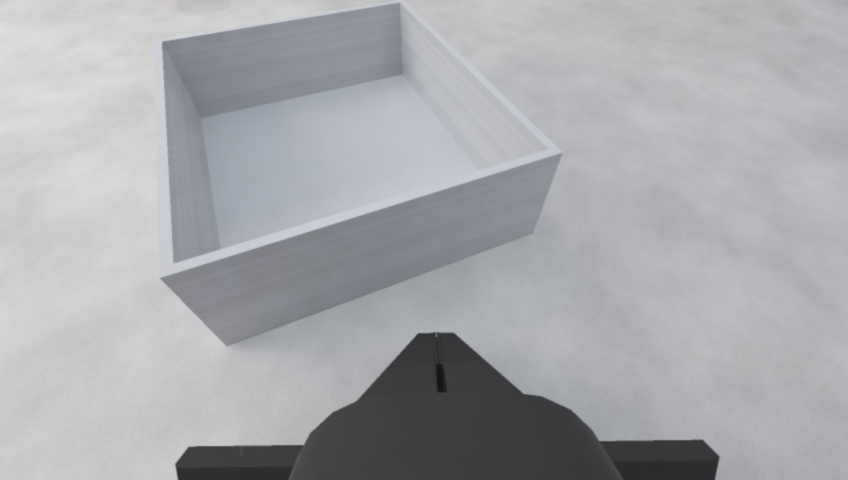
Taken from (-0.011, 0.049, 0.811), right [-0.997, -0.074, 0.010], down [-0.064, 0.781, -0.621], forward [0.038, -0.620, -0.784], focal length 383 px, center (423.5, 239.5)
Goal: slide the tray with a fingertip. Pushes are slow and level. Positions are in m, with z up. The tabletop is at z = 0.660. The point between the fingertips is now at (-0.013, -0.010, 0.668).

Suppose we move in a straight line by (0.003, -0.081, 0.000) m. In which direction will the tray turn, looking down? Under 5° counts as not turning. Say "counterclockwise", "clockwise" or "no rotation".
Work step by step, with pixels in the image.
The push goes from (435, 351) to (439, 200).
In the image, it goes mostly up.
The center of mass is at (338, 145). Projected to the push's height, it's at (340, 158).
The push's line passes right of the center of mass.
Pushing up, right of the center of mass, turns it counterclockwise.
Answer: counterclockwise
